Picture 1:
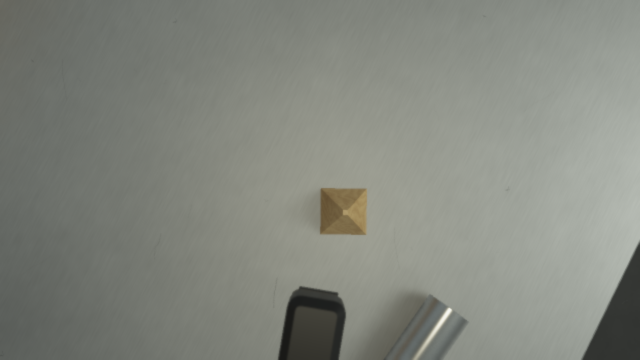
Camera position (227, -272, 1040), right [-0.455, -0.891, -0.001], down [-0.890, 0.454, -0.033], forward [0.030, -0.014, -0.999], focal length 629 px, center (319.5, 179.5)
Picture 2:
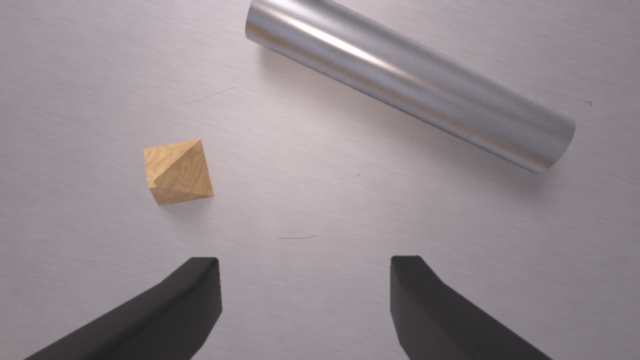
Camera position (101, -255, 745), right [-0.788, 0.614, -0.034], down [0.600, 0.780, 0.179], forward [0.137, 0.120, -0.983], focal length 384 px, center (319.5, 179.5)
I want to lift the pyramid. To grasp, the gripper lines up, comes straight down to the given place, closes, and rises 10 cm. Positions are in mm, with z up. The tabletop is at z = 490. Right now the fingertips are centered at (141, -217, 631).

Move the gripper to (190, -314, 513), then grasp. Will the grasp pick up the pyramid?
No.

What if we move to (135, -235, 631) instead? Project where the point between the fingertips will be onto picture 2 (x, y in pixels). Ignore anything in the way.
(285, 230)

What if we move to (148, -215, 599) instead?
(299, 262)
